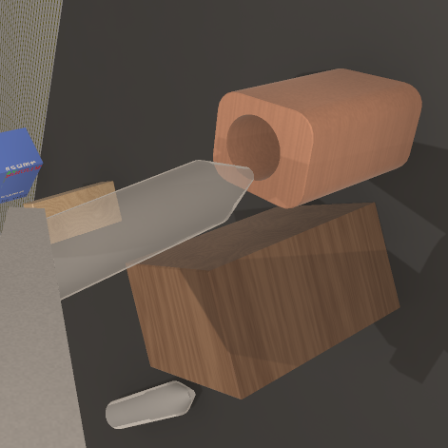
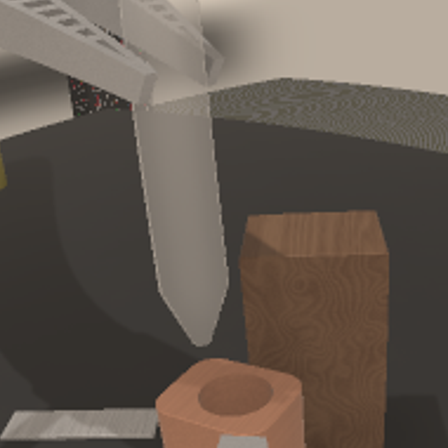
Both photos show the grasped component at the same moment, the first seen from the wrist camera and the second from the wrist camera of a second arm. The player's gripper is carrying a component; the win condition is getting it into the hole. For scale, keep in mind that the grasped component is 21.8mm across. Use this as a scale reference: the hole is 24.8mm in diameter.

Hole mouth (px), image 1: (252, 147)
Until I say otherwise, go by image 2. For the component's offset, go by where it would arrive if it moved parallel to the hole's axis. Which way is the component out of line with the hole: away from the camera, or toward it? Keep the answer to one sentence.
It is out of line away from the camera.
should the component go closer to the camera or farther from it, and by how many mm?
closer to the camera, 9.1 mm
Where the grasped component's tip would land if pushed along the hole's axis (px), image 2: (207, 382)
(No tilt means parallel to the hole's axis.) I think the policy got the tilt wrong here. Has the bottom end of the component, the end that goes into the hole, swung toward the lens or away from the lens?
toward
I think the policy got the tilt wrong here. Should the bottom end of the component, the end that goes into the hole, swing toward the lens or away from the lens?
away
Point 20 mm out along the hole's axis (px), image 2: (229, 340)
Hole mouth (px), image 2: (235, 394)
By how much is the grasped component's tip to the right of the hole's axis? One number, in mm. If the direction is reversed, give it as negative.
-8.6
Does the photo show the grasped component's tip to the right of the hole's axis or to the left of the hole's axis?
Left
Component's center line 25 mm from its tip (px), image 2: (191, 270)
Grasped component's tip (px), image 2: (202, 342)
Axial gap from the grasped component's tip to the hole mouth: 15.5 mm
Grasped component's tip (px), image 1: (247, 174)
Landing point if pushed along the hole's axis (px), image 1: (278, 164)
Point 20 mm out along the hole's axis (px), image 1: (212, 159)
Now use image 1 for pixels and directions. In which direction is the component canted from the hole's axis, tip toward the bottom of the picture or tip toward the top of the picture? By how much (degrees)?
4° up
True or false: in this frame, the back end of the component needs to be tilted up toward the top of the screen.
True
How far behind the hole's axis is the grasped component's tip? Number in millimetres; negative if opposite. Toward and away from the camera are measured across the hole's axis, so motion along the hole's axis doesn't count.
-9.1
